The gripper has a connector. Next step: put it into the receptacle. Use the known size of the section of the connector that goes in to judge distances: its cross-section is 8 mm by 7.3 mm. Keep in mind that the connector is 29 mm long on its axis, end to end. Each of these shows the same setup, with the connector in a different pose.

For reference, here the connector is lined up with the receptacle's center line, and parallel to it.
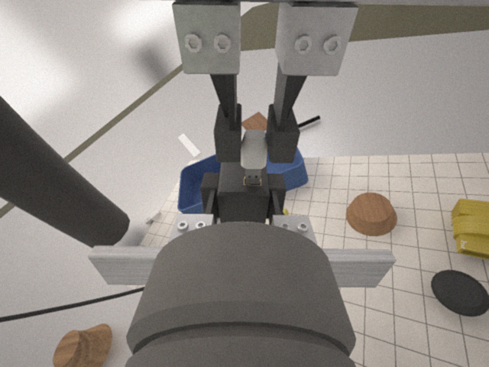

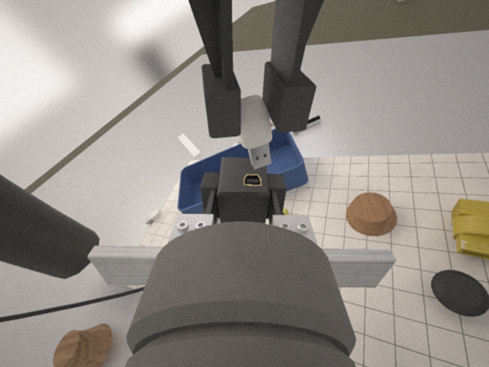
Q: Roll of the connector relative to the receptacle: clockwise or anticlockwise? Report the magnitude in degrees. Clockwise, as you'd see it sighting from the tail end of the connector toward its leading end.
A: anticlockwise, 17.4°
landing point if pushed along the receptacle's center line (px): [257, 192]

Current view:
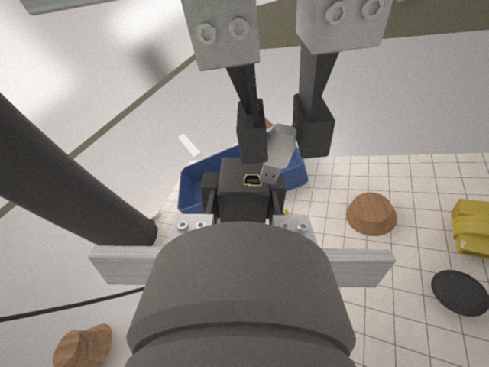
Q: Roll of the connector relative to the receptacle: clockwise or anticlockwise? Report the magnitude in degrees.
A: clockwise, 6.6°
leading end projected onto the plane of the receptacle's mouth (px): [266, 188]

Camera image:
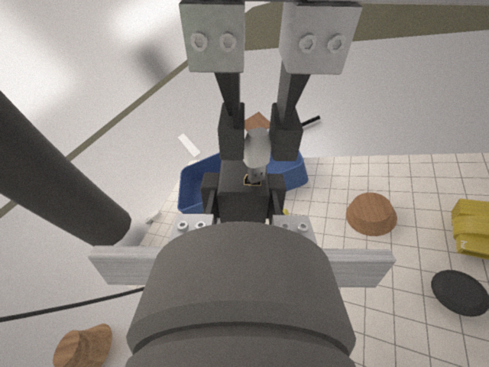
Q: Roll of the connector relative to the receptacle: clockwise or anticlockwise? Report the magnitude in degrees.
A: anticlockwise, 23.4°
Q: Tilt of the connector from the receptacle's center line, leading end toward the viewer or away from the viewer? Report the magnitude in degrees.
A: 0.0°
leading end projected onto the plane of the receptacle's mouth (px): [255, 177]

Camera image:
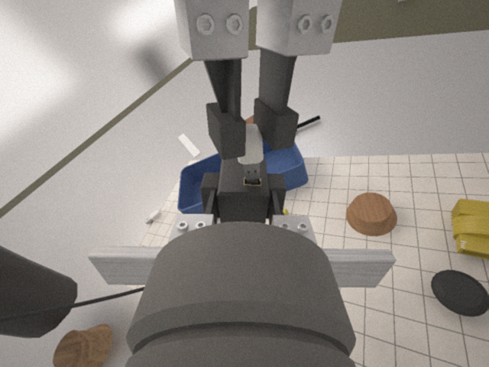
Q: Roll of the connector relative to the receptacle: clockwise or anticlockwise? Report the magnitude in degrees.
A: anticlockwise, 0.4°
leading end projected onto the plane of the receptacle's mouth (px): [252, 178]

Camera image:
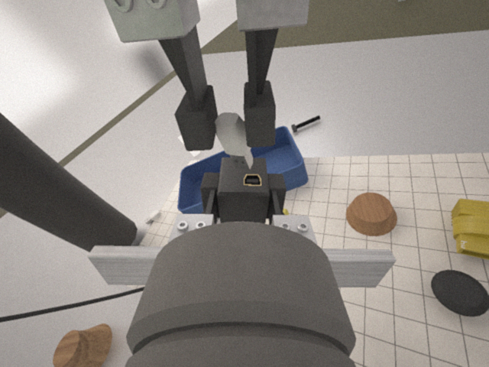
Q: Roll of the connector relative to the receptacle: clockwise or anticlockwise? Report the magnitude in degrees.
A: clockwise, 23.2°
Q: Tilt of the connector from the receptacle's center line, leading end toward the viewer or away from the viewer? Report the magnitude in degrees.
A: away, 12.5°
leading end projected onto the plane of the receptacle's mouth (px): [245, 180]

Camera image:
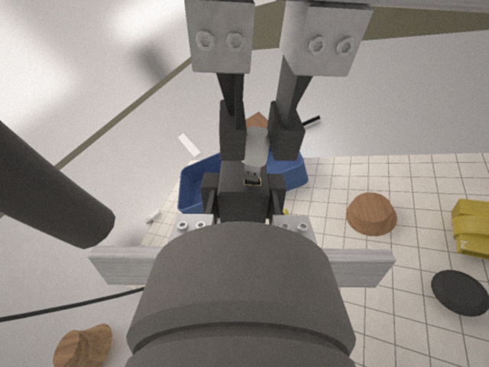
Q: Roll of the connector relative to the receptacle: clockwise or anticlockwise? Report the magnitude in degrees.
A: clockwise, 13.6°
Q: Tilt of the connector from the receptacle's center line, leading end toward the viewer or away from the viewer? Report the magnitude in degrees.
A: away, 2.4°
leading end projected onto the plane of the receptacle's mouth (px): [252, 177]

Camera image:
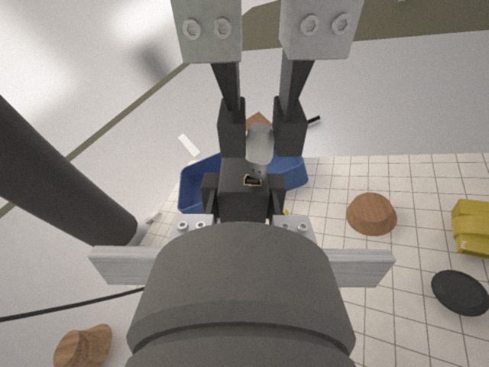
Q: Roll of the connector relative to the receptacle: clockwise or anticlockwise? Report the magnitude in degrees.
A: clockwise, 22.7°
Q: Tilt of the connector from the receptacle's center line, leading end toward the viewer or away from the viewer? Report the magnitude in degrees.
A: away, 3.1°
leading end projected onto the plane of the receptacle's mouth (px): [258, 179]
